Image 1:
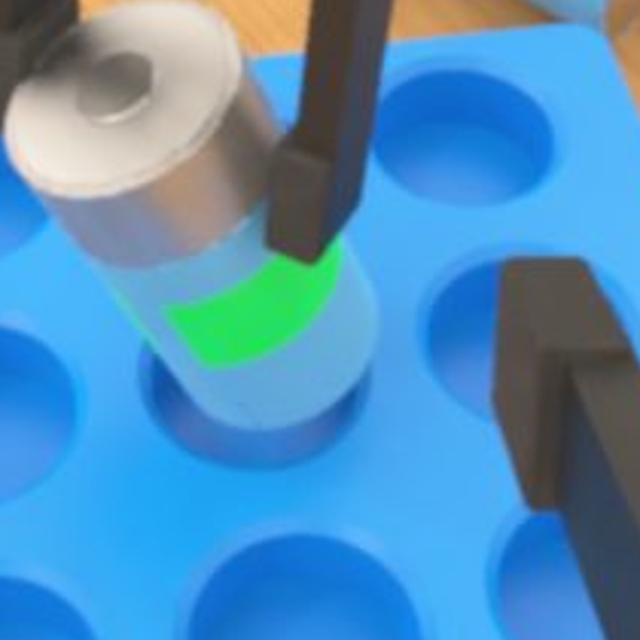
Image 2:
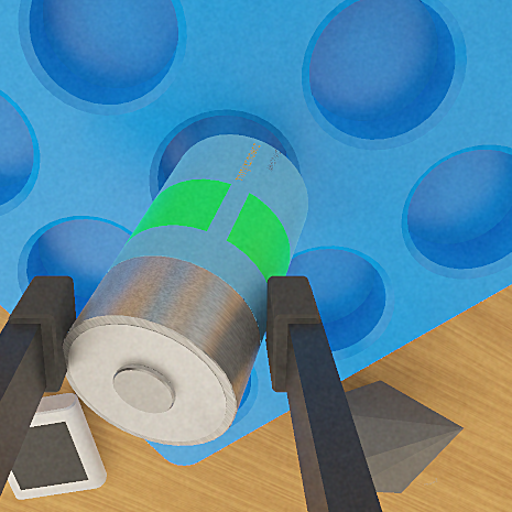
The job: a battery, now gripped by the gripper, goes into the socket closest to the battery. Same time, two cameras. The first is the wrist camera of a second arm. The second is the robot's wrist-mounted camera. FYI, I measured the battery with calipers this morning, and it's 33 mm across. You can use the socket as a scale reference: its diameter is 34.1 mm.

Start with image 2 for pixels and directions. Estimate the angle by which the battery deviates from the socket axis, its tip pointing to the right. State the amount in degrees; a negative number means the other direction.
18

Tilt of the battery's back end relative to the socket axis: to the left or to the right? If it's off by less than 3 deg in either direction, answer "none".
left

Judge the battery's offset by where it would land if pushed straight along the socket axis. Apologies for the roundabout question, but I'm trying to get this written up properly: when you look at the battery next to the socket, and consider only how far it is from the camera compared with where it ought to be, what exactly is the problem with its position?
It's too close to the camera

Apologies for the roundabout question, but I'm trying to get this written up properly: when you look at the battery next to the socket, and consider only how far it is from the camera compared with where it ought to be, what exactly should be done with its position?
Move it farther from the camera

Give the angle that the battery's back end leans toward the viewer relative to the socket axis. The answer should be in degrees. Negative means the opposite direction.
-10

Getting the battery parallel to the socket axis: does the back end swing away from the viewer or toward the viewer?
toward

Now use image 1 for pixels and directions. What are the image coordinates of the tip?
[278, 337]

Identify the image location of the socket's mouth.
[254, 368]

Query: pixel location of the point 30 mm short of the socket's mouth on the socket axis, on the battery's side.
[256, 255]

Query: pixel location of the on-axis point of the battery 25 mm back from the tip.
[221, 248]

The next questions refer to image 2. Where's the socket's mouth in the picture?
[225, 183]

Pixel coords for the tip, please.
[240, 195]

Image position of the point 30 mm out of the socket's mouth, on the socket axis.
[226, 238]

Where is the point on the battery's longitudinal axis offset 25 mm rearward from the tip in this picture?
[208, 259]

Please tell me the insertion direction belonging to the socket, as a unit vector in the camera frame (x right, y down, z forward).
[0.00, -0.48, 0.88]

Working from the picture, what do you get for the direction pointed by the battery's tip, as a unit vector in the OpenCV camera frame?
[0.30, -0.61, 0.73]

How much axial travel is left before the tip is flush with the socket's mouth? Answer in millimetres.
9.8 mm

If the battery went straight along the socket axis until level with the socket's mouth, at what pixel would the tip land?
[239, 179]

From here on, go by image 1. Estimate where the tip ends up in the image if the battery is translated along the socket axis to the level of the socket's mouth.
[277, 371]
